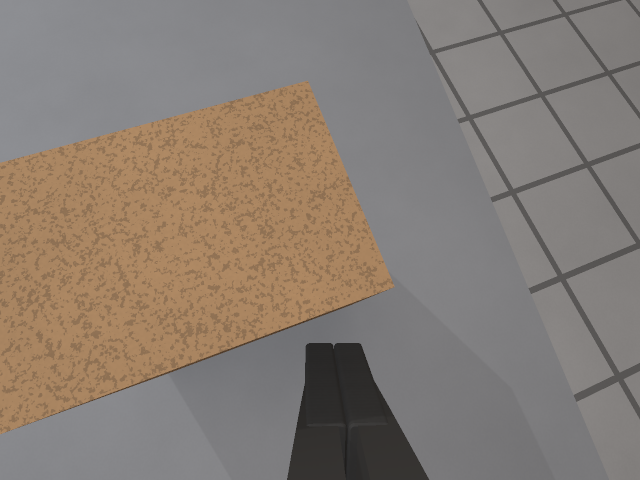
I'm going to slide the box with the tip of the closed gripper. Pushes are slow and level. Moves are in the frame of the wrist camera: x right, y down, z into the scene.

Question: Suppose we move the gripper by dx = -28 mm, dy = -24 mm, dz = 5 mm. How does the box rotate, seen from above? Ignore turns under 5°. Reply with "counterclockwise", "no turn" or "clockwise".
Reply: no turn

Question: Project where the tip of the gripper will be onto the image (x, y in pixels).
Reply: (260, 298)
